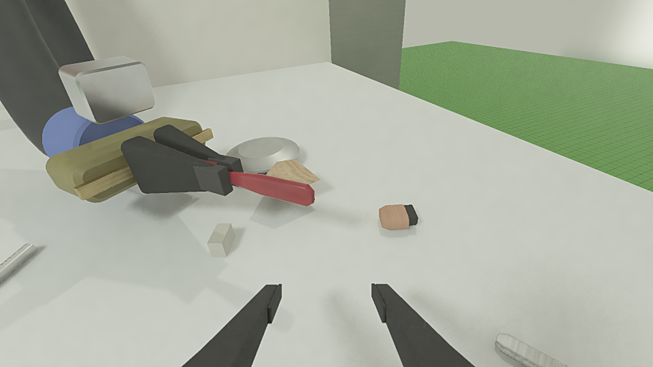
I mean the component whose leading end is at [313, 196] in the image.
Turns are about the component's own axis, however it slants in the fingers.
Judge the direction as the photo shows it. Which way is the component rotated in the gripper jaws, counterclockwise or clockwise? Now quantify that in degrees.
7° clockwise

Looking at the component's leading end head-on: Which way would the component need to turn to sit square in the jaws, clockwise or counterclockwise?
counterclockwise
